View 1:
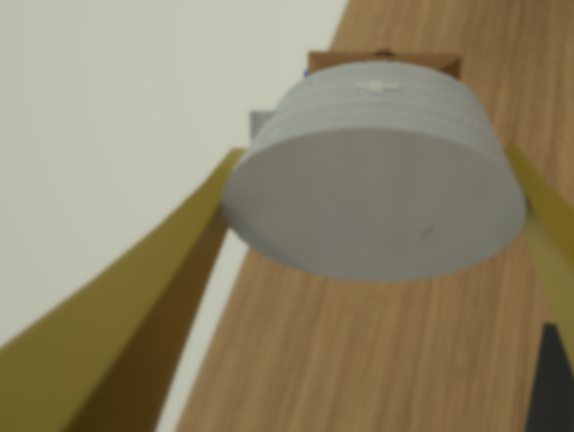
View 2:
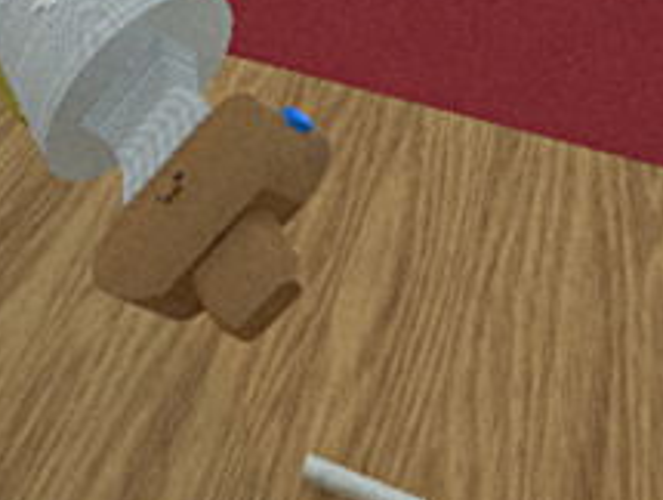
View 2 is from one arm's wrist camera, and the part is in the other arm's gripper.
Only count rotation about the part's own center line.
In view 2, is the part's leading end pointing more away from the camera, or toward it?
toward
